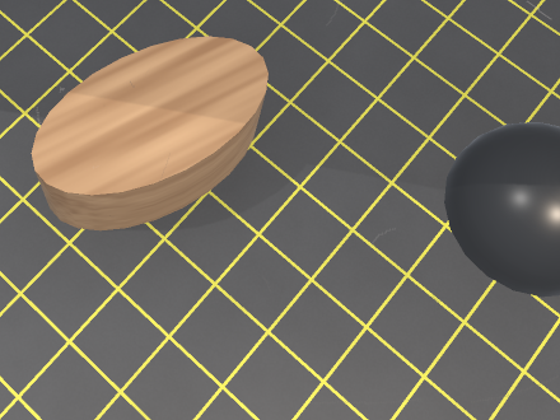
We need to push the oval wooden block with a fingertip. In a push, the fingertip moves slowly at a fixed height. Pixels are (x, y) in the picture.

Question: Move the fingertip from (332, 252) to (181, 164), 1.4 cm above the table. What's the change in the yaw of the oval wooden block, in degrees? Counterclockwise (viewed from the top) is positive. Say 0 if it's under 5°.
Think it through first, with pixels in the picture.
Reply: In the picture, it goes mostly left.
The center of mass is at (153, 135). Projected to the push's height, it's at (153, 142).
The push's line passes through the center of mass.
Pushing left, through the center of mass, slides it with almost no turn.
Answer: 0
